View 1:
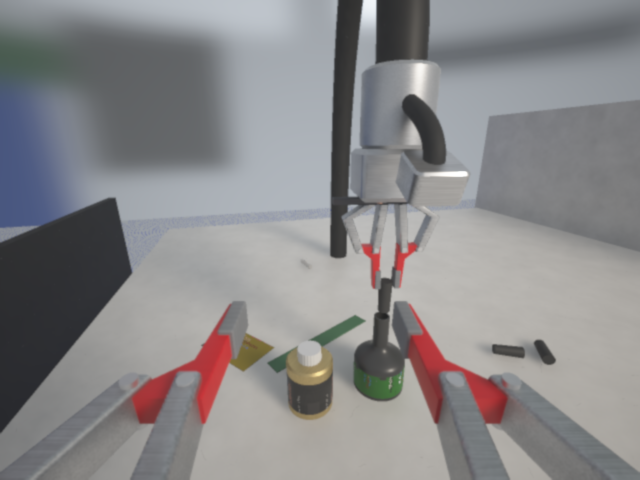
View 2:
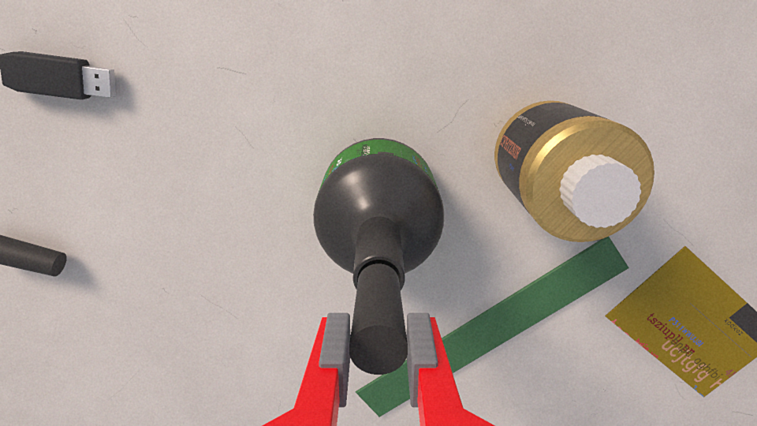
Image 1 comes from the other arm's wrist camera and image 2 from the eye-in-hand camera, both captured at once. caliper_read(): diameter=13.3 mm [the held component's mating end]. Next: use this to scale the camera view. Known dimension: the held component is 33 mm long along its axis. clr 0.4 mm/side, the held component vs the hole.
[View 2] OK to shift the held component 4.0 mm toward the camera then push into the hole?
No. That move goes the wrong way. Shift the held component 4.0 mm away from the camera. Then push it straight in.
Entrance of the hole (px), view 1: (382, 315)
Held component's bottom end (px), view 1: (383, 309)
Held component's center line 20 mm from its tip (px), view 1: (384, 292)
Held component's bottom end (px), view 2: (378, 282)
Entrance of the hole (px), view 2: (378, 279)
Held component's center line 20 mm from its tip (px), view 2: (378, 319)
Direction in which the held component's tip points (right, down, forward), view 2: [0.00, -0.35, 0.94]
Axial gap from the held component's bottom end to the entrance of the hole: 9.4 mm
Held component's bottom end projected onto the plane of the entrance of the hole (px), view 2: (378, 268)
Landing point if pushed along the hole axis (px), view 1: (383, 317)
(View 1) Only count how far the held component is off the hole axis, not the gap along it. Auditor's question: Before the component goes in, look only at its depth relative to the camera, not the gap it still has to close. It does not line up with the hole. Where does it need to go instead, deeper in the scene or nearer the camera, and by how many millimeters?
Deeper in the scene, 3.8 mm
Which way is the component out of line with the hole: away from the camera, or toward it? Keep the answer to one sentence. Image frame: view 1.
It is out of line toward the camera.
